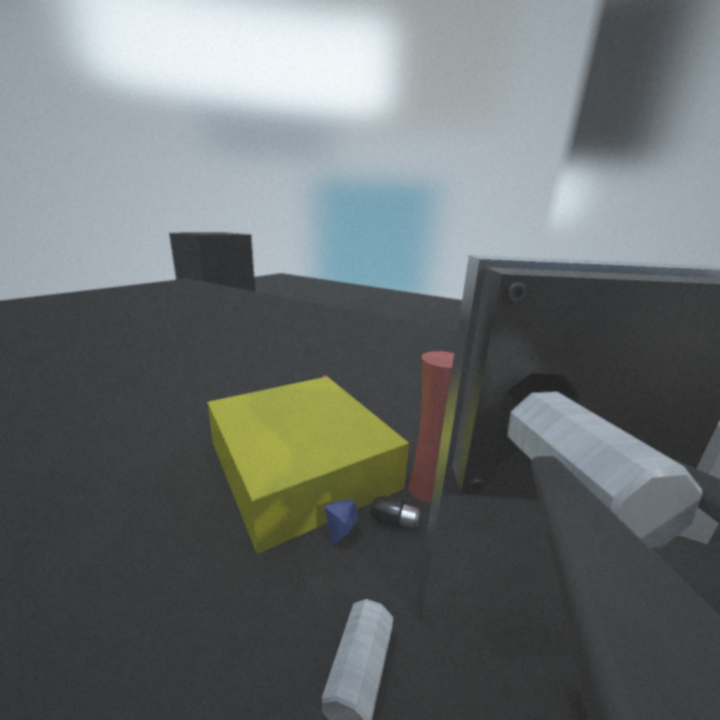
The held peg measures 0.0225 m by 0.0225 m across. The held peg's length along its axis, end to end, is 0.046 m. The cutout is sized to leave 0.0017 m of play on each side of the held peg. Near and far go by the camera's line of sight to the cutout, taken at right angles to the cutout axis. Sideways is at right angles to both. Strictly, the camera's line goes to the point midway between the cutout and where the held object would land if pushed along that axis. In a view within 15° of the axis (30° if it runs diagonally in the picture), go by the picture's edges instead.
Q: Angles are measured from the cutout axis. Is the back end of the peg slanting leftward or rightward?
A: It slants rightward.
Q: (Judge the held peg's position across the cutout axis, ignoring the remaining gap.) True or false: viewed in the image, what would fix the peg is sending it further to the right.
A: True
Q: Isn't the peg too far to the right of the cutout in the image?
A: No
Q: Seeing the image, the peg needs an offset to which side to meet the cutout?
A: The right
